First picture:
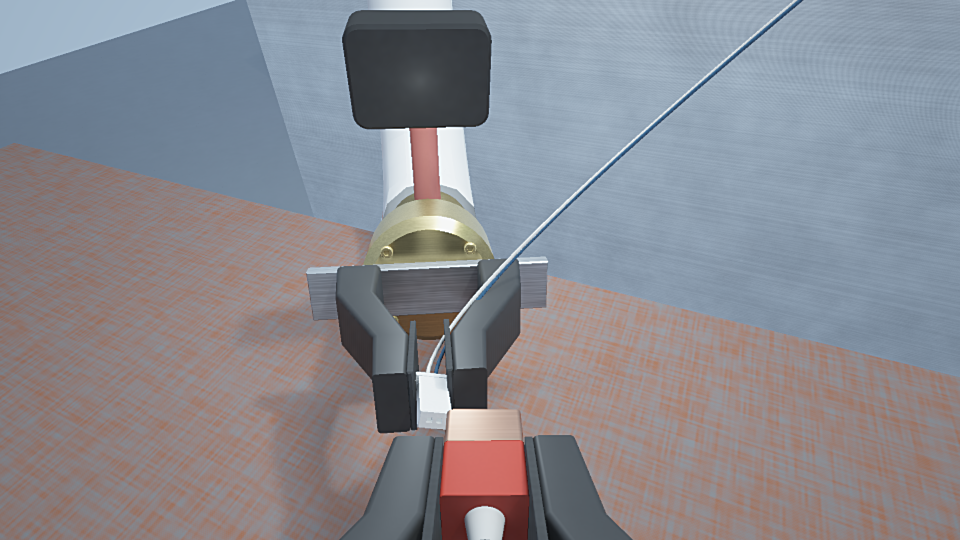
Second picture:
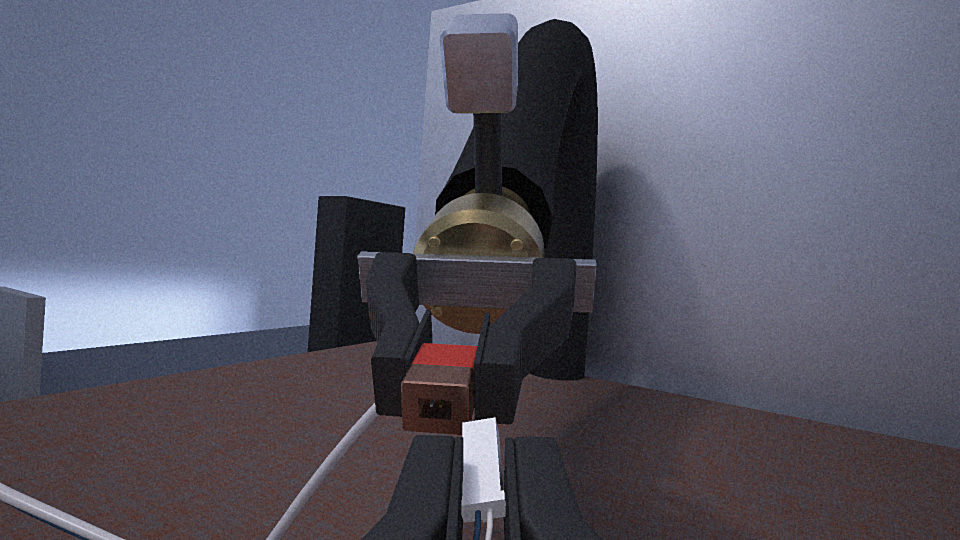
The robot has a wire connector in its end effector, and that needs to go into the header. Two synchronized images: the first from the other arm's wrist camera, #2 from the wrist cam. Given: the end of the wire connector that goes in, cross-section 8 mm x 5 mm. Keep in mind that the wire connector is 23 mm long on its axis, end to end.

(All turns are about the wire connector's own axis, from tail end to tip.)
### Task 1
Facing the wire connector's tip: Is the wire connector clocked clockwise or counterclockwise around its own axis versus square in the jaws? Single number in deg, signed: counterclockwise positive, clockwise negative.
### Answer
-11
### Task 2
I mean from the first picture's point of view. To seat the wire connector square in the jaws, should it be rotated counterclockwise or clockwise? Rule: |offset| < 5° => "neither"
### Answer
Counterclockwise
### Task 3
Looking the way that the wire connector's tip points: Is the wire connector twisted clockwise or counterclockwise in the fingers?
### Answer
Counterclockwise
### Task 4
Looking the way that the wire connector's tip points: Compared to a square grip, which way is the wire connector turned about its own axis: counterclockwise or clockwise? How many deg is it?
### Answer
Counterclockwise, 11°
